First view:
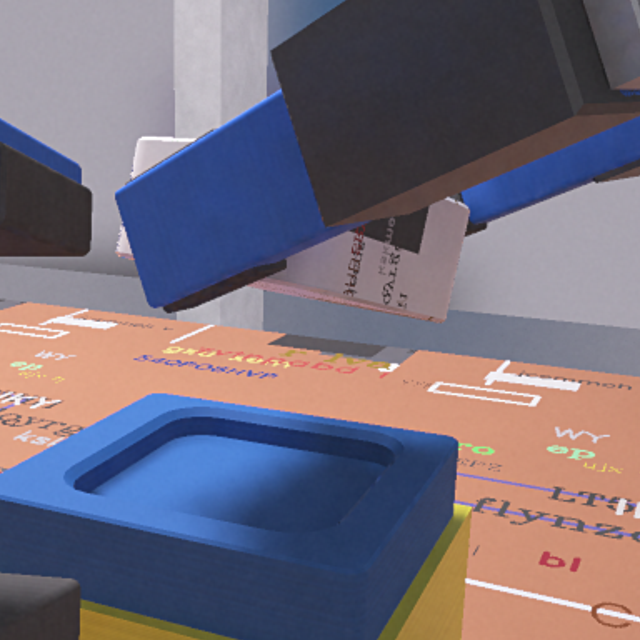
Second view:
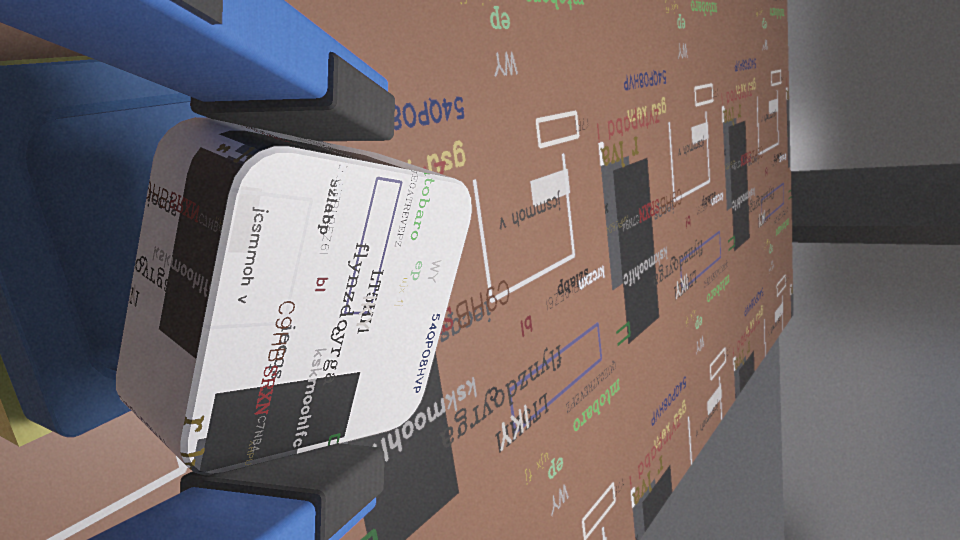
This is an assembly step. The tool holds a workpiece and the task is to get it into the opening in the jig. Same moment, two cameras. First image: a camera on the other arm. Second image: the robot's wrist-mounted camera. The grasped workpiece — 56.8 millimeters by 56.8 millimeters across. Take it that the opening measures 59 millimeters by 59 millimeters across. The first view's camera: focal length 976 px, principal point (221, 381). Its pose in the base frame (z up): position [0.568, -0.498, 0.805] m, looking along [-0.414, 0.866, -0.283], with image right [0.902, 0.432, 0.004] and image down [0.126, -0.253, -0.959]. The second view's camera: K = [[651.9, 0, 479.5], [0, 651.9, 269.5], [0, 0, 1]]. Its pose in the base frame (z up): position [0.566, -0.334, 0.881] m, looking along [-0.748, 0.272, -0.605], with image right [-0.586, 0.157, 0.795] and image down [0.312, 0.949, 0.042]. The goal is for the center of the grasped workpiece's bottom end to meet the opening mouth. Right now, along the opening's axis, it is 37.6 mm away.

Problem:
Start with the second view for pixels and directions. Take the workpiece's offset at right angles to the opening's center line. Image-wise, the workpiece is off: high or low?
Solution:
Low
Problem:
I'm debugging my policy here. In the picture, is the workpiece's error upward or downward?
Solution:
Downward
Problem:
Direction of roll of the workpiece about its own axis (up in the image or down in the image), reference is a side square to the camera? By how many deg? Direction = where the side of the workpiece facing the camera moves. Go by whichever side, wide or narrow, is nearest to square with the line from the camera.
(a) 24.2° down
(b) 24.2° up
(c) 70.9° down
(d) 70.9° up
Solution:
a
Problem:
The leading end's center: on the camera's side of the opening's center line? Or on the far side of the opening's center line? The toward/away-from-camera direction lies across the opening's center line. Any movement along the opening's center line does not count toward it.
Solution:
Camera's side
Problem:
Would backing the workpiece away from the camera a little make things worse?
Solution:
No
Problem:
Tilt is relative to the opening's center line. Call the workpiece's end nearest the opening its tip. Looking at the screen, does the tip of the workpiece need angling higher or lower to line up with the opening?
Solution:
Lower
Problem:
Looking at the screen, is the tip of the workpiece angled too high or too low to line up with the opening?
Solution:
Too high
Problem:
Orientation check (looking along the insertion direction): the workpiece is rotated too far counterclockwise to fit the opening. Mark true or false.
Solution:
False
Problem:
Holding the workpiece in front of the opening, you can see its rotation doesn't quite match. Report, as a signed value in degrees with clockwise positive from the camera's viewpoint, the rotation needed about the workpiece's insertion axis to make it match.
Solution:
-18.8 degrees
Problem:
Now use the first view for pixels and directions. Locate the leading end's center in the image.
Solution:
(280, 289)
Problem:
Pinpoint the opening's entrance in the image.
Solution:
(240, 459)
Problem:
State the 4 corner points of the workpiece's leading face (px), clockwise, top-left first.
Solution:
(104, 253), (300, 288), (454, 325), (267, 290)
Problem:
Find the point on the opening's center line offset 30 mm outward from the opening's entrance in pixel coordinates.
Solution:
(242, 328)
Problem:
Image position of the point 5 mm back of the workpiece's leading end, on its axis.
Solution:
(285, 267)
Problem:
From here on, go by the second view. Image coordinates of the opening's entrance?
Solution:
(191, 226)
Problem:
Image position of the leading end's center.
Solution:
(272, 270)
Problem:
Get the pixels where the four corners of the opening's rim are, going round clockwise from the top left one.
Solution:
(15, 122), (261, 91), (311, 297), (107, 387)
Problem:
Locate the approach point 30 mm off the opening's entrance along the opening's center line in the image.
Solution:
(263, 226)
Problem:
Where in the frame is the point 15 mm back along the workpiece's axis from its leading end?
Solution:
(315, 295)
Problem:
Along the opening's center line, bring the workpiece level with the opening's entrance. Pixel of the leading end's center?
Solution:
(179, 264)
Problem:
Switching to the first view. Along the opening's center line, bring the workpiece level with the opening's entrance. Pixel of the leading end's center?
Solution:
(277, 451)
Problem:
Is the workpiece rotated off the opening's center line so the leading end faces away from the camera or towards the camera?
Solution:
Towards
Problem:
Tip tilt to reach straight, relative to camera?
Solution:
12.2° away from the camera.
